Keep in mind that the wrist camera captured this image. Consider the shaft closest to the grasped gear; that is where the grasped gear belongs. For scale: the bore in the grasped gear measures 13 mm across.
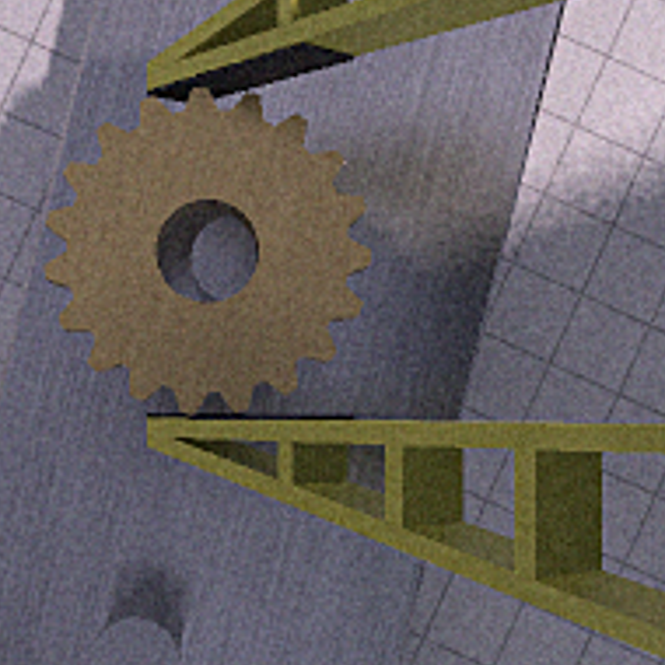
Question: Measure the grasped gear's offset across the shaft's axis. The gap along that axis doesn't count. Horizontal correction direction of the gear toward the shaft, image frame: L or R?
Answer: R
